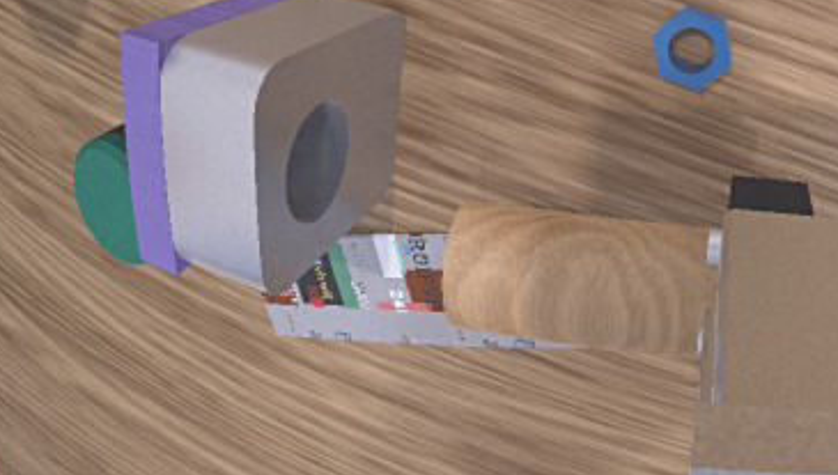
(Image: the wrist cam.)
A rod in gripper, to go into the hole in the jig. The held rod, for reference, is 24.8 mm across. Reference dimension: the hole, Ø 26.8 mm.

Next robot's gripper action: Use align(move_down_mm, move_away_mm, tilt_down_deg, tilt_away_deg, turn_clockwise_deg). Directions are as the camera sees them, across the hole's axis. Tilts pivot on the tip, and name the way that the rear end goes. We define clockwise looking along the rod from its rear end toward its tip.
align(-11.1, 5.0, 7, 2, 0)
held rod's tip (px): [464, 263]
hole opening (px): [318, 163]
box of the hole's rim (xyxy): [285, 101, 348, 224]
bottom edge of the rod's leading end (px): [457, 327]
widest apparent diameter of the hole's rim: 126 px
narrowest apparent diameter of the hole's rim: 57 px
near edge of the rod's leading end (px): [443, 260]
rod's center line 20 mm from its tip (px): [564, 278]
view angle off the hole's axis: 61.7 deg
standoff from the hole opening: 39 mm
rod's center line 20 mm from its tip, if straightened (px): [562, 290]
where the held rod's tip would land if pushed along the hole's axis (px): [294, 210]
